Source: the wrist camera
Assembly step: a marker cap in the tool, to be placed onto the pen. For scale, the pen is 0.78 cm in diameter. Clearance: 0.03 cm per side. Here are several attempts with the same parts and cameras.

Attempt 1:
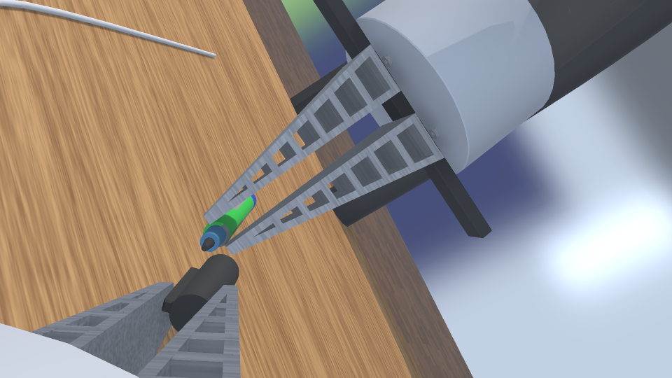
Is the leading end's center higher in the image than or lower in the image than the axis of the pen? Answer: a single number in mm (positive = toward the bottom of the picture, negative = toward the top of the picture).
1.1

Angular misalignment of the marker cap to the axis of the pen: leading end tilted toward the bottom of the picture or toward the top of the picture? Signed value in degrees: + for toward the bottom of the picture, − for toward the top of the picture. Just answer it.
0.0
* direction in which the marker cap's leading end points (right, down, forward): [0.02, -0.18, 0.98]

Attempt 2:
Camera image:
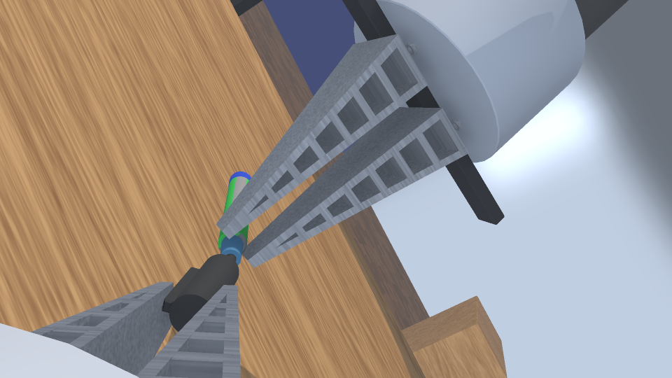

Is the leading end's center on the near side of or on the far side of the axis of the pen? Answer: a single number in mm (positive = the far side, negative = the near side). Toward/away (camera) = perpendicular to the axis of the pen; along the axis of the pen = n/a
-2.6

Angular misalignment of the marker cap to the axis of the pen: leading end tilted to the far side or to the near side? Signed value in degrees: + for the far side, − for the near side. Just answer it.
9.1
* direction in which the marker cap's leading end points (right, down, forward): [0.02, -0.18, 0.98]

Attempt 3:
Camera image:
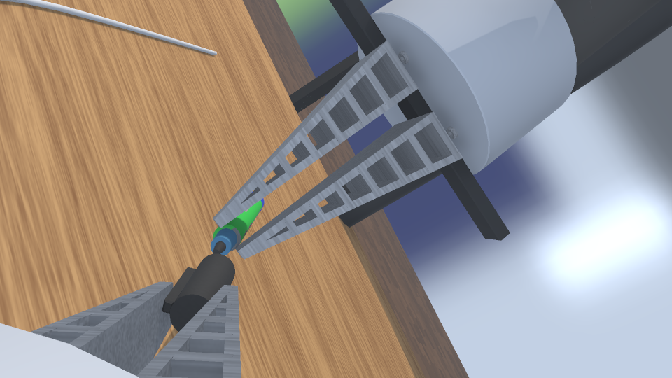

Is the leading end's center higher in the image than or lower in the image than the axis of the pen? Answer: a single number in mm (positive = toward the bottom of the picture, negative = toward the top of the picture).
1.7

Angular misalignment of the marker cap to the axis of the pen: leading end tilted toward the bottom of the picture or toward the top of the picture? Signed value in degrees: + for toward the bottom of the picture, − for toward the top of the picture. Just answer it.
-0.2
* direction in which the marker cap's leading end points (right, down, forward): [-0.03, -0.19, 0.98]

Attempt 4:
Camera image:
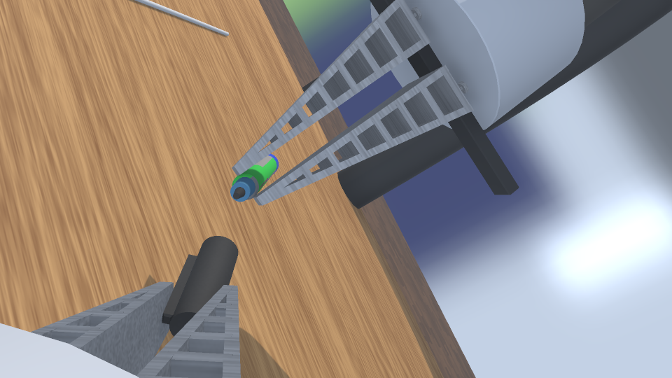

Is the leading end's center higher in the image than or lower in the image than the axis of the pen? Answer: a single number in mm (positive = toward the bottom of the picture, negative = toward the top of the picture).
11.9

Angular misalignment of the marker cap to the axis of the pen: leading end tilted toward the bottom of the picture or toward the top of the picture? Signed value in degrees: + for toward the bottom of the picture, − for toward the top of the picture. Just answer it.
-19.0
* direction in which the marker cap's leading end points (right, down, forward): [0.03, -0.49, 0.87]

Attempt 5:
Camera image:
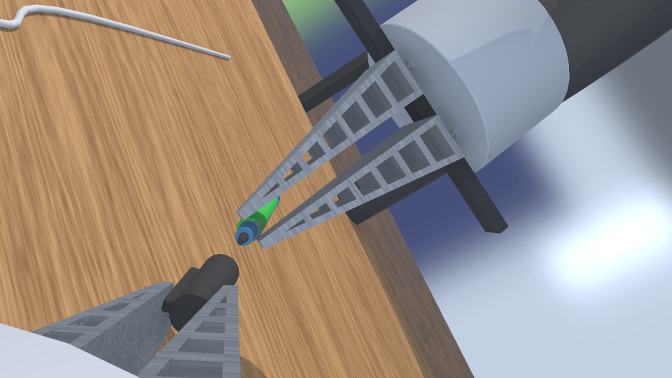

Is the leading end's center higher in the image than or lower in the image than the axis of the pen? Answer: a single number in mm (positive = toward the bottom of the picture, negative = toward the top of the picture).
0.0

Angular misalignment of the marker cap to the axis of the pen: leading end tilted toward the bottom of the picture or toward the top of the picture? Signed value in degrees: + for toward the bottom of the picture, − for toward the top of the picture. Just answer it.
0.0
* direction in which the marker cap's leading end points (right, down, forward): [0.02, -0.18, 0.98]
